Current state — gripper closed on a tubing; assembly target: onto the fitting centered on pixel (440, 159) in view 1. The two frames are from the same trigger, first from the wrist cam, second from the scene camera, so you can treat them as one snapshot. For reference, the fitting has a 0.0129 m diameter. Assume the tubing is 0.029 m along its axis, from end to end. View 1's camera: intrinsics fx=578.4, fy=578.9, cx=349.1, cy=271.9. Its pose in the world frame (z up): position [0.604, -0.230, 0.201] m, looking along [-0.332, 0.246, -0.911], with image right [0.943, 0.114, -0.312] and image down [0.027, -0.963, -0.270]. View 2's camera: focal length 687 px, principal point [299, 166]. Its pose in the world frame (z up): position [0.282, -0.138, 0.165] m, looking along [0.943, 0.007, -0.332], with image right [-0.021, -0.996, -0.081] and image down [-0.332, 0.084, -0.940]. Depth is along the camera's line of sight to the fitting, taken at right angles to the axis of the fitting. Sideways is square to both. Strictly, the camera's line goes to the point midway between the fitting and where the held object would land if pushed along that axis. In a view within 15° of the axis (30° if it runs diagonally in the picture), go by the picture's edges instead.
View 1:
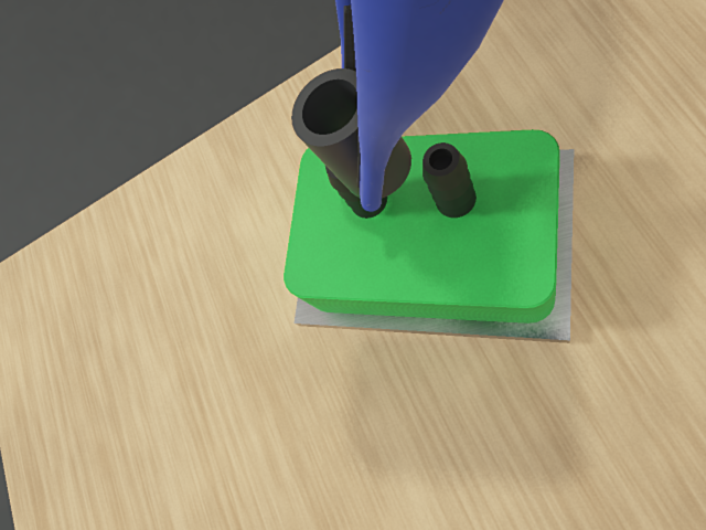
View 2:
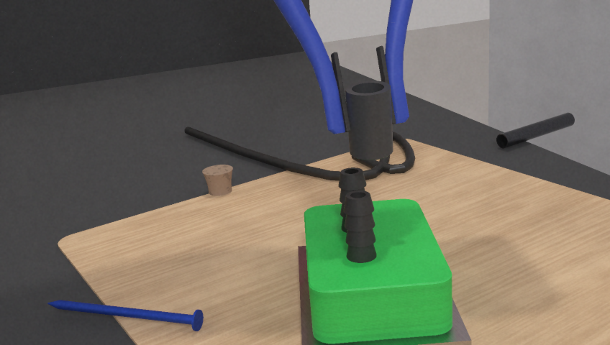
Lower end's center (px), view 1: [377, 166]
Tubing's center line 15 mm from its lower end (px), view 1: [354, 138]
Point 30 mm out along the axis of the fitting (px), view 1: [418, 99]
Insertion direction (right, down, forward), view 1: [0.31, 0.27, 0.91]
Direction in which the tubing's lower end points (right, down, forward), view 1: [0.39, 0.29, 0.87]
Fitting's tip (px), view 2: [351, 171]
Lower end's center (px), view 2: [371, 151]
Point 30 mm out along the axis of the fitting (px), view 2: [347, 107]
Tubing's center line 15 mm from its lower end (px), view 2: [369, 118]
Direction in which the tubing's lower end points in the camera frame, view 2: [0.09, 0.90, 0.42]
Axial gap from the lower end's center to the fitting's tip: 13 mm
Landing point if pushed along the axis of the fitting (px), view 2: [372, 180]
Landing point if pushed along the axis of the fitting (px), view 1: [390, 187]
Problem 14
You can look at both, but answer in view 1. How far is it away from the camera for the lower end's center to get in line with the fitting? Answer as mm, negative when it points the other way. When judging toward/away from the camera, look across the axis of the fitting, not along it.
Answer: 1
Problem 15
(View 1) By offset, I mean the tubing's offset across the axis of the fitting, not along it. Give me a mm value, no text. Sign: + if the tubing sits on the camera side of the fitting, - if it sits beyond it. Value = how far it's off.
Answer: 1
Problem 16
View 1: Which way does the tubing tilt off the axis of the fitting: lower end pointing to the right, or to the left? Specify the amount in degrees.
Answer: 4° right
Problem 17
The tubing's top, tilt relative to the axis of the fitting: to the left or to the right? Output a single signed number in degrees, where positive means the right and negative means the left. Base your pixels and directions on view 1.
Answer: -4
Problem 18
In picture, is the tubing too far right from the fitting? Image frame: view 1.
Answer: No
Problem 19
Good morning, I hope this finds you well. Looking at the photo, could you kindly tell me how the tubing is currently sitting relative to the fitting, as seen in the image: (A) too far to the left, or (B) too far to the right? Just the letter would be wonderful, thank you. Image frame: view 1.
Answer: A
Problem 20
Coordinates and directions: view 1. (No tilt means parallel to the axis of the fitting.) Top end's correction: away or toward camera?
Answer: toward
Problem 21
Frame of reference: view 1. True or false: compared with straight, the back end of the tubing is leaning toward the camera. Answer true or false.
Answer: false
